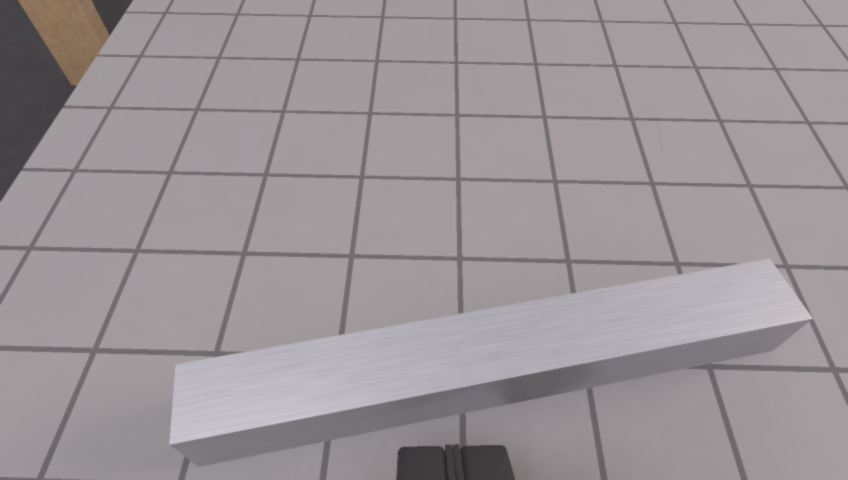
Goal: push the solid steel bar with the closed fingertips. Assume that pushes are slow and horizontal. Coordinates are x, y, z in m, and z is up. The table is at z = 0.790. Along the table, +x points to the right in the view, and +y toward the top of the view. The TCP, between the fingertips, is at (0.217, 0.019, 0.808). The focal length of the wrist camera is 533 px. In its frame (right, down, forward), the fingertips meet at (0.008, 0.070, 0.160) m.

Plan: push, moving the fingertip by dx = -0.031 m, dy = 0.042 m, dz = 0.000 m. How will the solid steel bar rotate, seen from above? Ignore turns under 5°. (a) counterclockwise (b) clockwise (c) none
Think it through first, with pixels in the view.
The push goes from (452, 474) to (359, 344).
In the view, it goes mostly up.
The center of mass is at (499, 357). Projected to the push's height, it's at (501, 350).
The push's line passes left of the center of mass.
Pushing up, left of the center of mass, turns it clockwise.
Answer: b
